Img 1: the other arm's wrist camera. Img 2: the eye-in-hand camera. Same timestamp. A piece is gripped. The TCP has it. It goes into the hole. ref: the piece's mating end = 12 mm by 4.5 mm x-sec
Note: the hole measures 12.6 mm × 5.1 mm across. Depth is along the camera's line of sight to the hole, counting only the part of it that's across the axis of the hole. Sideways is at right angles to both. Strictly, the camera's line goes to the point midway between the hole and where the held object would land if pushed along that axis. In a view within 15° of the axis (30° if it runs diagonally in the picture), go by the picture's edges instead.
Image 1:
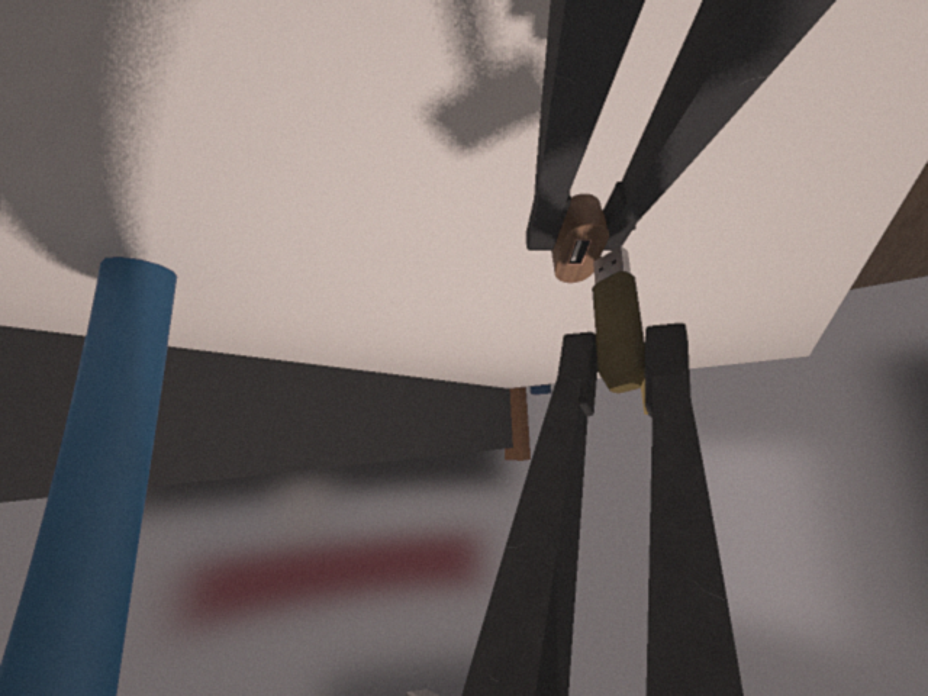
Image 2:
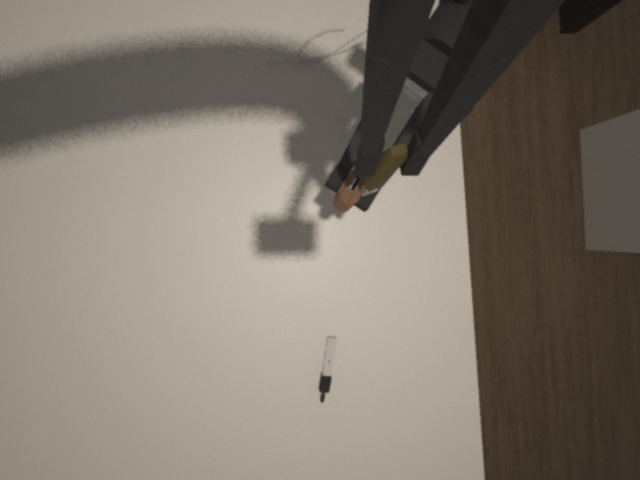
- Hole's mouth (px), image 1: (579, 252)
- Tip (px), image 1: (610, 256)
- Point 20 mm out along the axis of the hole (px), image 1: (587, 295)
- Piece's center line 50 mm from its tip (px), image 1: (624, 382)
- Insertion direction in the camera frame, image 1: [0.00, -0.86, 0.50]
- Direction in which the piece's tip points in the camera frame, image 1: [0.08, -0.89, 0.44]
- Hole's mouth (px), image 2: (354, 182)
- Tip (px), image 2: (368, 191)
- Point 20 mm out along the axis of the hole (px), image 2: (365, 168)
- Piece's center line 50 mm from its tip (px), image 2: (397, 151)
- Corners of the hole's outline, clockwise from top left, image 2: (355, 174), (361, 178), (353, 191), (347, 187)
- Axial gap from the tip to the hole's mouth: 1.4 mm
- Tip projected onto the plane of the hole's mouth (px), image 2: (367, 191)
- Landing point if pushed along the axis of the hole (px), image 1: (609, 253)

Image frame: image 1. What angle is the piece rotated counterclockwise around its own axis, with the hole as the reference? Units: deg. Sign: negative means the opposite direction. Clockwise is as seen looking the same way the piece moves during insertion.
-35

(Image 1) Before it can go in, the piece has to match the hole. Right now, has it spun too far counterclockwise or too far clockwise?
clockwise

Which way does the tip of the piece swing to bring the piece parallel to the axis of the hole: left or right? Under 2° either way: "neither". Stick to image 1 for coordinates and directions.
Left

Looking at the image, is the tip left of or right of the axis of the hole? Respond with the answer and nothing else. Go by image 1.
Right

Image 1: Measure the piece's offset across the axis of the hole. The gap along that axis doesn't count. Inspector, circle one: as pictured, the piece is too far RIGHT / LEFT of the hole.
Right

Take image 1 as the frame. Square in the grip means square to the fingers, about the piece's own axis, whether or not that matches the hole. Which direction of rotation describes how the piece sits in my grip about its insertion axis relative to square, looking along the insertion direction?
Counterclockwise

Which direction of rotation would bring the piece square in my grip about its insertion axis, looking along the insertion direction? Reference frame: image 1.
Clockwise

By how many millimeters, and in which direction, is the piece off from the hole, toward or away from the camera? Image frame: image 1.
5.0 mm away from the camera

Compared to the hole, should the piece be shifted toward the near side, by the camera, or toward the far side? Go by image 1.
Toward the near side, 5.0 mm.

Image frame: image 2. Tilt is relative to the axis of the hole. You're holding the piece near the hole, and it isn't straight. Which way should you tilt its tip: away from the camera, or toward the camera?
toward

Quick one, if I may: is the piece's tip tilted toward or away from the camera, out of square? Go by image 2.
Away
